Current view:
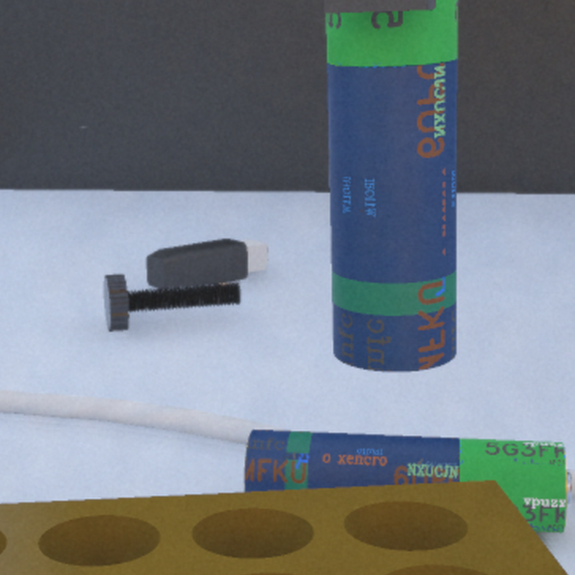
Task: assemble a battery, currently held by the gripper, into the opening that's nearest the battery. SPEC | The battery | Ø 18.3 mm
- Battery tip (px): (394, 354)
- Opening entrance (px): (405, 524)
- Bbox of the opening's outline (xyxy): [343, 501, 467, 550]
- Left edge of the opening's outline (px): (343, 522)
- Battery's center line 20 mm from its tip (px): (393, 225)
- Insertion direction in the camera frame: [0.04, 0.98, 0.19]

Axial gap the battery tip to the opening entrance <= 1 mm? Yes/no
No
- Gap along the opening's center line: 27 mm
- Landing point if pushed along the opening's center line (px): (394, 524)
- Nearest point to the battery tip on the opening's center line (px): (404, 354)
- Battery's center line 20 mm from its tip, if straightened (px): (393, 224)

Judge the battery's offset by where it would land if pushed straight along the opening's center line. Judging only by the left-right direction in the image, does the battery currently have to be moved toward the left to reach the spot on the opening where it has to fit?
No

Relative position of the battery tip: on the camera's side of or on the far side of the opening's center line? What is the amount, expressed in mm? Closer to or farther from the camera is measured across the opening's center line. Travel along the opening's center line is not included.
0 mm

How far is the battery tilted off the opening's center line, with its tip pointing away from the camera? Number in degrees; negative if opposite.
2

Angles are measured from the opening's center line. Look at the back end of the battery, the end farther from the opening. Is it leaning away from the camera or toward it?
Toward it
